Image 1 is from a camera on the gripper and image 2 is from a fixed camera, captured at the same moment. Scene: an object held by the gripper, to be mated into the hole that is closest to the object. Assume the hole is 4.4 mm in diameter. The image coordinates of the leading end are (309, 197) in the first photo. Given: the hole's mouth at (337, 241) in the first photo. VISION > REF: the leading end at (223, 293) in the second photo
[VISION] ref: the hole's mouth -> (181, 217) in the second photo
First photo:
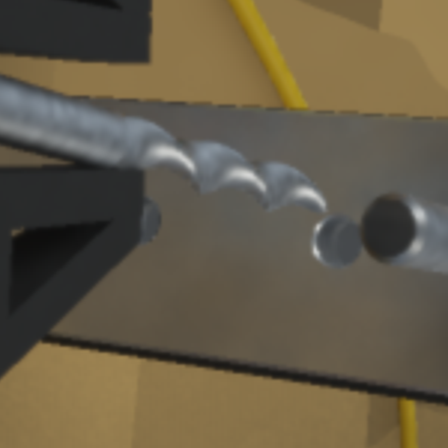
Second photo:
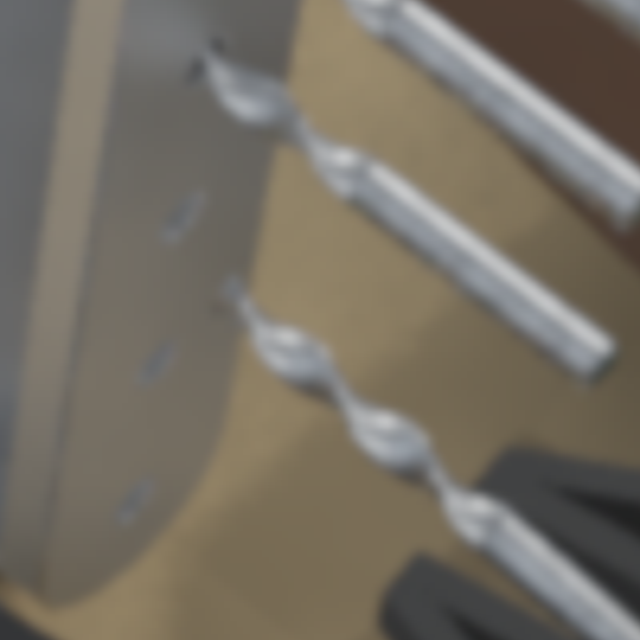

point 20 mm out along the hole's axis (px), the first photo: (230, 222)
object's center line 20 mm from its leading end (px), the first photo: (179, 160)
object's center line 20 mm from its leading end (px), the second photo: (410, 458)
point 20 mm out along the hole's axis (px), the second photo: (374, 369)
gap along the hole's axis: 7.2 mm
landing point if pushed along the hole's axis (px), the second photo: (154, 239)
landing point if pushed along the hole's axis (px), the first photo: (343, 205)
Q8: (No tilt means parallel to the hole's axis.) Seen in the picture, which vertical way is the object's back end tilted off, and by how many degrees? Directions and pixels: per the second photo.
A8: Down, 2.8°
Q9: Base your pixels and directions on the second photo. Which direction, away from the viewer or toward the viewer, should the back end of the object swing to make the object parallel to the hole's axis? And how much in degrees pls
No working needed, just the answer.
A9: 1.5 degrees toward
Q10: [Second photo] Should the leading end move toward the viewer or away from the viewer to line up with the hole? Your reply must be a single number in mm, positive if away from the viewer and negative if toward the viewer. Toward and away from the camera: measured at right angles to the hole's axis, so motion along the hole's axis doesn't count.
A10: 1.8
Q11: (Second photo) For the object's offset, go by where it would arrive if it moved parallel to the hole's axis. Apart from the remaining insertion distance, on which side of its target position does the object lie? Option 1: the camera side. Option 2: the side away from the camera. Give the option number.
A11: 1
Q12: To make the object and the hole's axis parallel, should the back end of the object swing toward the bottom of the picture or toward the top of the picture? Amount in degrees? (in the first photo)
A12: 1.4 degrees down
